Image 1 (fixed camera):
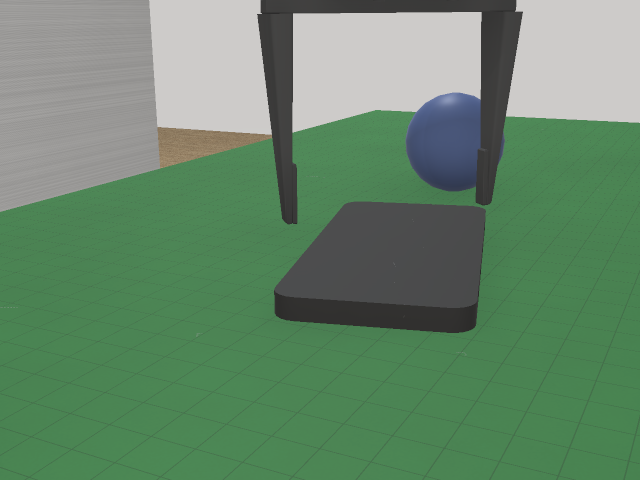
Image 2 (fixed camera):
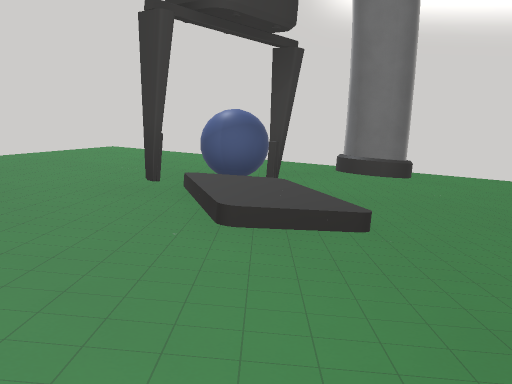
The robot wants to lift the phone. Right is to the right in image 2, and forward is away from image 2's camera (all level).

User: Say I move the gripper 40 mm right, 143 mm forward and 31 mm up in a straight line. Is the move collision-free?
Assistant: No.
